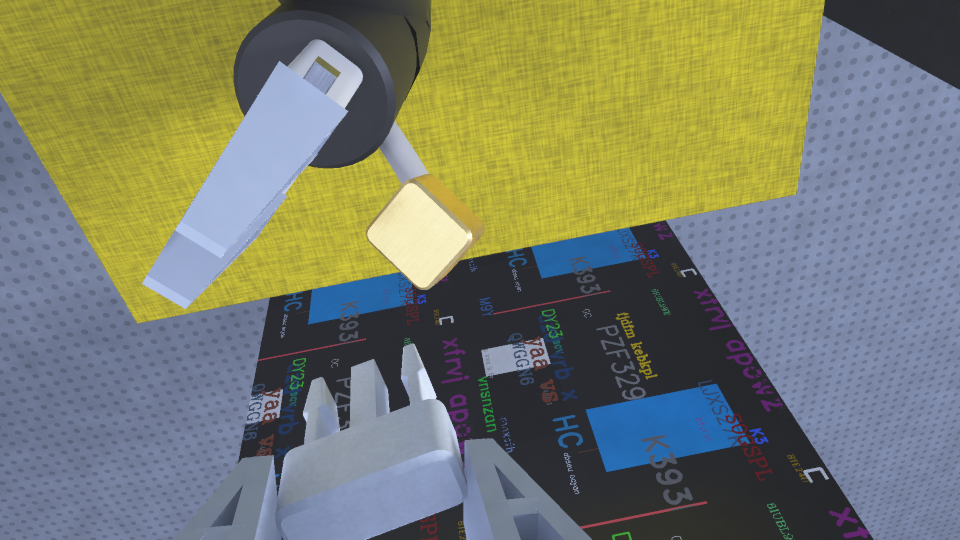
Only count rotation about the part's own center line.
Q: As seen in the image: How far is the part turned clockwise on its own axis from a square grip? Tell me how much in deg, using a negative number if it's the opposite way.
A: -19

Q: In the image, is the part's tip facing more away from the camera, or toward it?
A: Away

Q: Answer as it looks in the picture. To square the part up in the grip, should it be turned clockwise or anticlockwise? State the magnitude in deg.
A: Clockwise, 19 degrees
